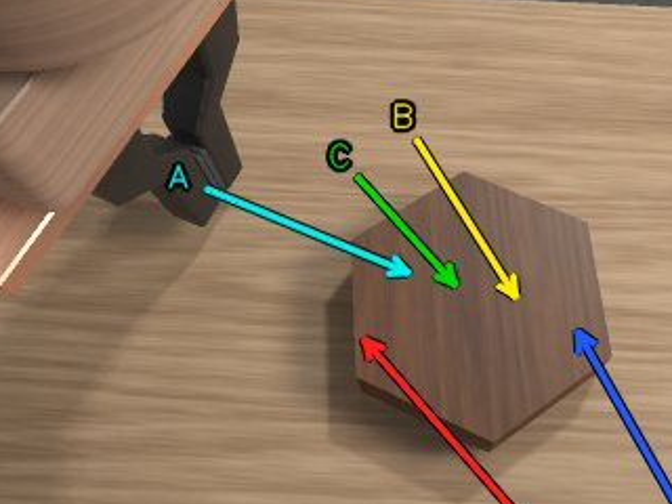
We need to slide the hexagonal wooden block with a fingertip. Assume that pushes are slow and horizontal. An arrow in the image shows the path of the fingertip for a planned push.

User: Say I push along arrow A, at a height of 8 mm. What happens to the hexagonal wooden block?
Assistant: It slides along with almost no turn.
